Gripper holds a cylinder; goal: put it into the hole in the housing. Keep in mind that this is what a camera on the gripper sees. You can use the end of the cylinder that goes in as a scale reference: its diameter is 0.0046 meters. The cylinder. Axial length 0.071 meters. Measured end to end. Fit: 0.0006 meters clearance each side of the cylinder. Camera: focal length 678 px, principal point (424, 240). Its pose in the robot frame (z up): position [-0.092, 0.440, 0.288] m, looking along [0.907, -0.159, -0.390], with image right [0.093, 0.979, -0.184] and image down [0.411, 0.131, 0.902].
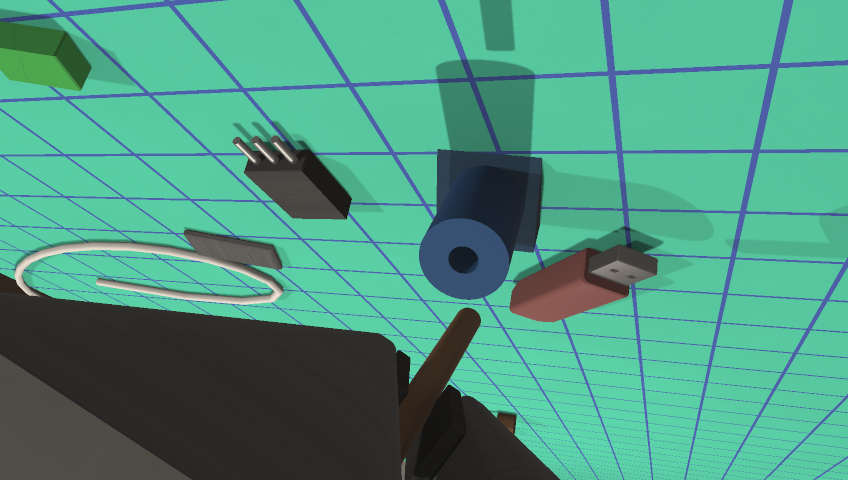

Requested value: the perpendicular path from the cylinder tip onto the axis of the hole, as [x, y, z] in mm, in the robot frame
[-5.9, -2.9, -4.9]
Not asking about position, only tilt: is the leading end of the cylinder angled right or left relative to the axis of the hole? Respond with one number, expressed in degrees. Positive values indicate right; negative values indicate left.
6
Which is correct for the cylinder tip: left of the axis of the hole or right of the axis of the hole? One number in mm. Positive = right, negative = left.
4.5
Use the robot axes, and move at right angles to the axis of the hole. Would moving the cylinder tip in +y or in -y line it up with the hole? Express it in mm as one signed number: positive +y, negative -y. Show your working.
Move right ≈ -4.5 mm, along [0.15, 0.98, 0.16]
Move away from the camera ≈ -6.8 mm, along [0.76, -0.22, 0.61]
y: -4.5 × 0.98 + -6.8 × -0.22 = -2.9 mm
Final answer: -2.9
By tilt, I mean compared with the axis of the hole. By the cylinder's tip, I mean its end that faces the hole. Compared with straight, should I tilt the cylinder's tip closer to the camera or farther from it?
Closer to the camera.
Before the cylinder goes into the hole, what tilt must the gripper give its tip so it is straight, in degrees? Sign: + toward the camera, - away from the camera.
+10°
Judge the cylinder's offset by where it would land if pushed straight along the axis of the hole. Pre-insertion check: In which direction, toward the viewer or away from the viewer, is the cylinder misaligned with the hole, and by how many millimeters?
Away from the viewer, 6.8 mm
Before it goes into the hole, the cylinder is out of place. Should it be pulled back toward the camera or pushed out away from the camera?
Pulled back
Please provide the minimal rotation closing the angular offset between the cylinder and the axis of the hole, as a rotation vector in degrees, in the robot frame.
[-3, 11, -2]
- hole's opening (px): (463, 260)
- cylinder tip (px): (468, 319)
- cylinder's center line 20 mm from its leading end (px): (439, 366)
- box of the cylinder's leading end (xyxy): [456, 307, 480, 331]
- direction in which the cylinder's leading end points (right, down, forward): [0.28, -0.24, 0.93]
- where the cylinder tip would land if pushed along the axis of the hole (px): (475, 298)
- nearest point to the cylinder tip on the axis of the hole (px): (455, 280)
